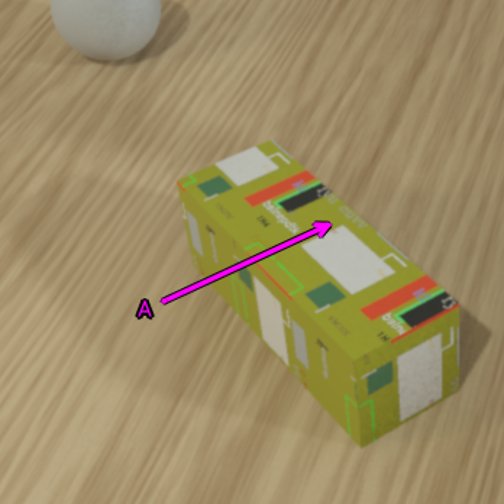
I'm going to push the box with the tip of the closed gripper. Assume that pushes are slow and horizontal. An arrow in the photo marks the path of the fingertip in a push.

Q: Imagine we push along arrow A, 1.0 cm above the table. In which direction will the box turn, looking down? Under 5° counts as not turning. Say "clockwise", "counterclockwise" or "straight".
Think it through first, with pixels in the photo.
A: The push goes from [163, 301] to [328, 225].
In the photo, it goes mostly right.
The center of mass is at [313, 282]. Projected to the push's height, it's at [315, 301].
The push's line passes above the center of mass.
Pushing right, above the center of mass, turns it clockwise.
Answer: clockwise
